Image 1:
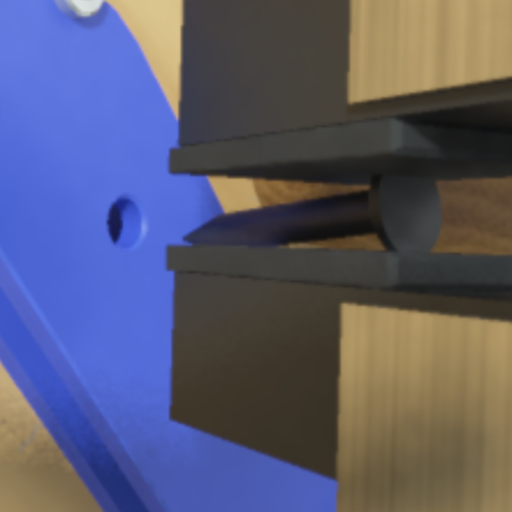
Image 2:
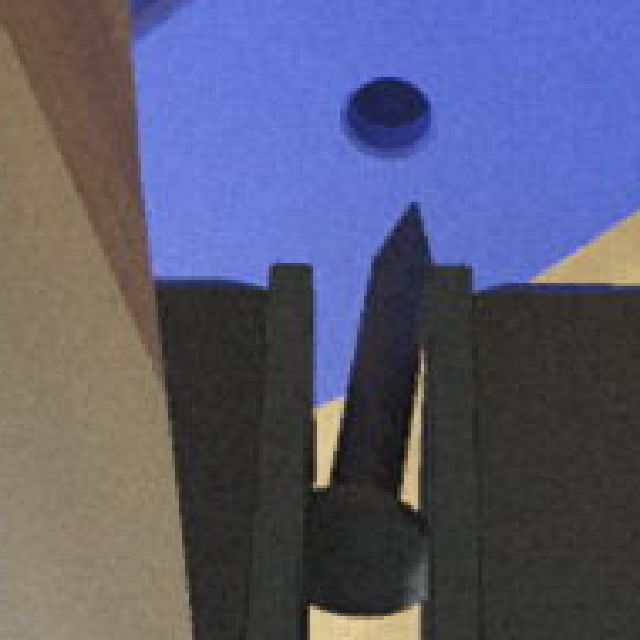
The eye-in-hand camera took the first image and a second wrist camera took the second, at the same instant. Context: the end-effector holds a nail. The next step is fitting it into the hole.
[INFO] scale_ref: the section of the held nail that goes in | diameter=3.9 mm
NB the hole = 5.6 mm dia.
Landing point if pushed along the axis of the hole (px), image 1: (121, 240)
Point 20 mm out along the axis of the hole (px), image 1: (278, 216)
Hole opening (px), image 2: (389, 117)
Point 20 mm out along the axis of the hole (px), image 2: (373, 299)

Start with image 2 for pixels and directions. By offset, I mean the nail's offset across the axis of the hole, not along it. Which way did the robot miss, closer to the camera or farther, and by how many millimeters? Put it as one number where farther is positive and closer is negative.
+0.8 mm

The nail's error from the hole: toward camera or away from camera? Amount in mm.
Away from camera, 0.8 mm.
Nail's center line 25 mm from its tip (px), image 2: (358, 524)

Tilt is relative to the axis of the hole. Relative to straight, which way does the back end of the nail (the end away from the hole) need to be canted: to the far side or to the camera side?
Camera side

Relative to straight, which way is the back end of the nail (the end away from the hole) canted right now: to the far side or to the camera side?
Far side

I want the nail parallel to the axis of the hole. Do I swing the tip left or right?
Left
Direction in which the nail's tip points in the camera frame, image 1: [-0.60, 0.10, 0.80]
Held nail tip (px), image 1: (184, 238)
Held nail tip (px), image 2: (414, 205)
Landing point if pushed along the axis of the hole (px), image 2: (418, 130)
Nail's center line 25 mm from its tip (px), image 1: (387, 209)
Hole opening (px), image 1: (127, 222)

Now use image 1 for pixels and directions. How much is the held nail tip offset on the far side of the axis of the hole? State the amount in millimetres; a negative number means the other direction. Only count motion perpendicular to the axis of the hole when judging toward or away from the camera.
-1.0

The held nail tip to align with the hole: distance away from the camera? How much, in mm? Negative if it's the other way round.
1.0
